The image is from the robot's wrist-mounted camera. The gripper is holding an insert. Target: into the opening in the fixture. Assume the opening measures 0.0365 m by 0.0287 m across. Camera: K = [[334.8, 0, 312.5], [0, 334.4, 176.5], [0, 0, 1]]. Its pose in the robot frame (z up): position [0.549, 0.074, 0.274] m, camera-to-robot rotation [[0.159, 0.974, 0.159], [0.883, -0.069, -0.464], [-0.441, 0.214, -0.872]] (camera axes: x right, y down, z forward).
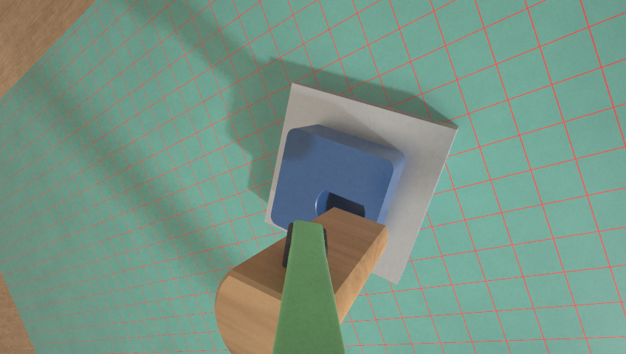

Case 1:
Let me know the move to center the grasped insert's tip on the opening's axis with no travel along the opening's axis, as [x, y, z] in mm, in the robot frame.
[1.6, -28.0, 0.0]
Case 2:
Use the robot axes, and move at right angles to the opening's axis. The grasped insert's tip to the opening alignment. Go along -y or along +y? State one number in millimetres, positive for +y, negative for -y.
-28.0
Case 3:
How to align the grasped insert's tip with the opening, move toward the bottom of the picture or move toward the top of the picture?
down
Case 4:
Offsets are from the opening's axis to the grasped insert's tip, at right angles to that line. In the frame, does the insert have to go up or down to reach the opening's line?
It has to go down in the frame.
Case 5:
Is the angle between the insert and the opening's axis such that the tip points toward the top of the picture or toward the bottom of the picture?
down
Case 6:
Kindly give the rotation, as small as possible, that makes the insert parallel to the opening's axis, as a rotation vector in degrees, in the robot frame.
[5, 5, 0]
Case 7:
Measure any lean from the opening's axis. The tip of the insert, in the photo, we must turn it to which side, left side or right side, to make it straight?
right
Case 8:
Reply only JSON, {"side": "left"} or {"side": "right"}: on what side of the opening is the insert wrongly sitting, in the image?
{"side": "right"}
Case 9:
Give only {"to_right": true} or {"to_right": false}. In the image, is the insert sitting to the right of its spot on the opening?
{"to_right": true}
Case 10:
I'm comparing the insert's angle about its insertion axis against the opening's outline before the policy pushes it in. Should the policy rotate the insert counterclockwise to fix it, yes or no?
No.
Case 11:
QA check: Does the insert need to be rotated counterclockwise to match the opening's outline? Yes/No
No
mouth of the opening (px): [339, 211]
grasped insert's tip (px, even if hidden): [354, 232]
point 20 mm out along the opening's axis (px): [327, 220]
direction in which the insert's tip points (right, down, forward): [0.38, -0.11, 0.92]
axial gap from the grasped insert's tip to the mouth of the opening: 45.7 mm
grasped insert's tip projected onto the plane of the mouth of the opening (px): [377, 208]
